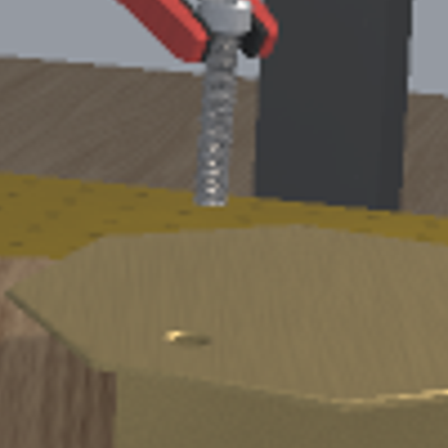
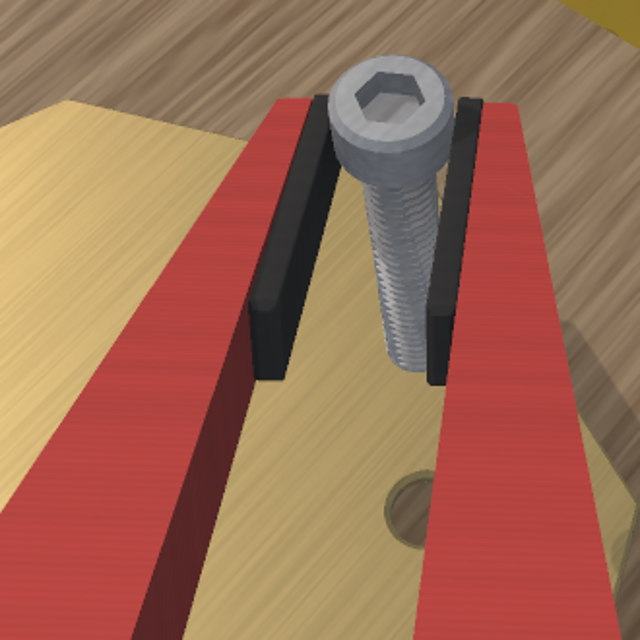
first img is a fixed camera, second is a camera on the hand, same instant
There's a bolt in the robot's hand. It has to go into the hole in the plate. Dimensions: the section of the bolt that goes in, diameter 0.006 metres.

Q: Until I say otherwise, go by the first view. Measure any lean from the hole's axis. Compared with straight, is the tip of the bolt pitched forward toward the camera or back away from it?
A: The tip is pitched back away from the camera.
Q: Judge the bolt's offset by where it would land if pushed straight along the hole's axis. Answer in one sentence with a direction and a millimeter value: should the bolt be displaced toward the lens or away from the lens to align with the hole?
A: It should be displaced 4 mm away from the lens.
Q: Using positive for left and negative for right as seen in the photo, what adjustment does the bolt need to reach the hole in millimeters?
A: +3 mm
